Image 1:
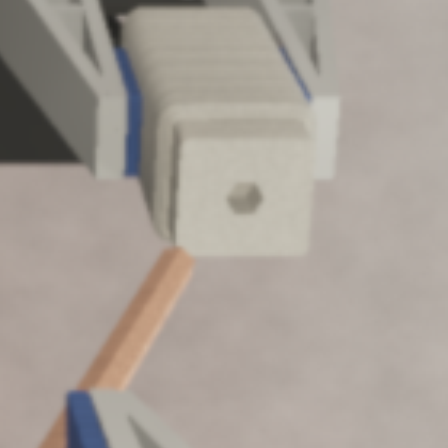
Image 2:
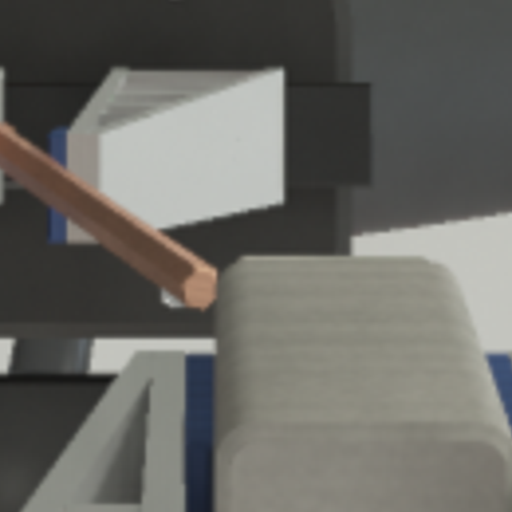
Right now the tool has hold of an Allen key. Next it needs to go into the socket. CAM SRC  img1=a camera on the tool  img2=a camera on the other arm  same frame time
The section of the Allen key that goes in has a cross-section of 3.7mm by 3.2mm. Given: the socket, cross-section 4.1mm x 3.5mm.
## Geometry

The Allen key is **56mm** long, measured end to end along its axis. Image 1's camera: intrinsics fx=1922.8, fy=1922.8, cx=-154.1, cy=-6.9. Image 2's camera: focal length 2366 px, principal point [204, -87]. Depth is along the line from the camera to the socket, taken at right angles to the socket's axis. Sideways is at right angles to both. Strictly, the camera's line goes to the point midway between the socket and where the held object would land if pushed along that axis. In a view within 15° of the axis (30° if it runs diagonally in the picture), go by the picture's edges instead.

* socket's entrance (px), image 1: [244, 198]
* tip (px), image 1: [178, 261]
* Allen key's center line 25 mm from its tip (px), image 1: [104, 382]
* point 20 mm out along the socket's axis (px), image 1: [283, 288]
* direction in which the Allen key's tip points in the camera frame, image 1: [0.40, -0.30, 0.87]
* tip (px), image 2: [200, 288]
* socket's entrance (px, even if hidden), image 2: [332, 345]
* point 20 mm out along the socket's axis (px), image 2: [318, 263]
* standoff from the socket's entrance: 15.9 mm
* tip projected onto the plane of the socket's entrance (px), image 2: [200, 355]
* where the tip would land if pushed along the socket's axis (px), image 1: [155, 192]
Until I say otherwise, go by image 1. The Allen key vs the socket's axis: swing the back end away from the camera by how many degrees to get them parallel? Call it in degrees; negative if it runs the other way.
+9
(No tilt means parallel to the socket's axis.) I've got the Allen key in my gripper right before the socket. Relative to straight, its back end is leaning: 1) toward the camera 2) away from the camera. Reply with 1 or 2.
1
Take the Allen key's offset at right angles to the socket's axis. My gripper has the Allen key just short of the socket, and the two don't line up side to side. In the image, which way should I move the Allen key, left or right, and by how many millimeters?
Right, 8.5 mm
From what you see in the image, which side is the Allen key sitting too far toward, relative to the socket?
The left
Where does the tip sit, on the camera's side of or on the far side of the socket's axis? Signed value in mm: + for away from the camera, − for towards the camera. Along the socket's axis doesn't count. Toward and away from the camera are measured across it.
-4.2
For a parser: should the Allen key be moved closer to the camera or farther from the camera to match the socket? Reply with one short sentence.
It should be moved farther from the camera.
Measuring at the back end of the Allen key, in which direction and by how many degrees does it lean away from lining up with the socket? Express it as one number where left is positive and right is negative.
+21°
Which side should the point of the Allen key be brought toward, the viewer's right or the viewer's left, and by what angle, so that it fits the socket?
The viewer's left, 21°
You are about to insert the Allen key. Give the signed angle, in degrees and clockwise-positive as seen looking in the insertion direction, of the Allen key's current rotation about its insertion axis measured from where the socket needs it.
-18°
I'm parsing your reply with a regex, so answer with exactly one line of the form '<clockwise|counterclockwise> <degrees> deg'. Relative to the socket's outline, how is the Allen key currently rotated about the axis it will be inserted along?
counterclockwise 18 deg
